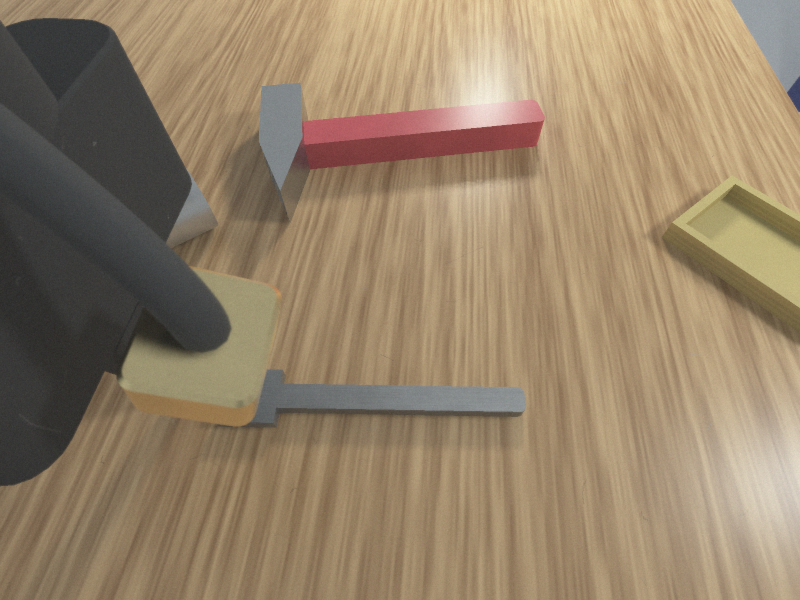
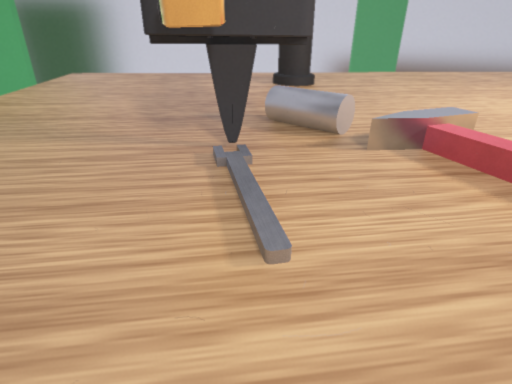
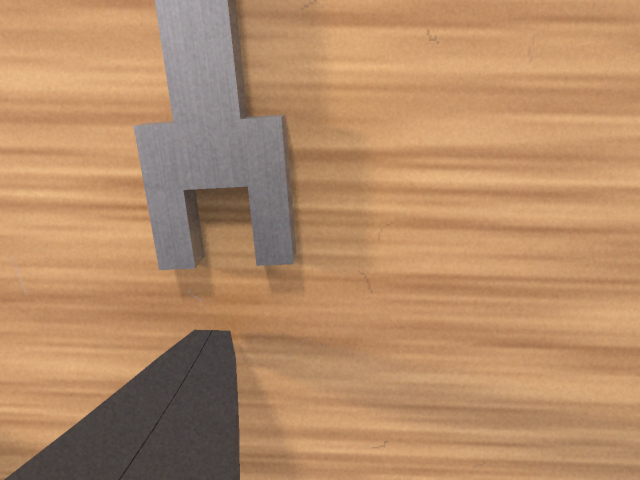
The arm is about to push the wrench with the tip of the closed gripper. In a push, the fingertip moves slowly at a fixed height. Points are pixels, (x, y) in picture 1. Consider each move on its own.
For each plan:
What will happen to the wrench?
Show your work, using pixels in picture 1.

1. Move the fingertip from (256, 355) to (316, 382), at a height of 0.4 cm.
Center of mass: (358, 399)
Looking along the push, its line passes 0.1 cm right of the center of mass.
That leaves almost no lever to turn it.
Answer: It slides along with almost no turn.

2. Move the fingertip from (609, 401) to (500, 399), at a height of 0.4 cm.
Center of mass: (358, 399)
Looking along the push, its line passes 0.1 cm right of the center of mass.
That leaves almost no lever to turn it.
Answer: It slides along with almost no turn.
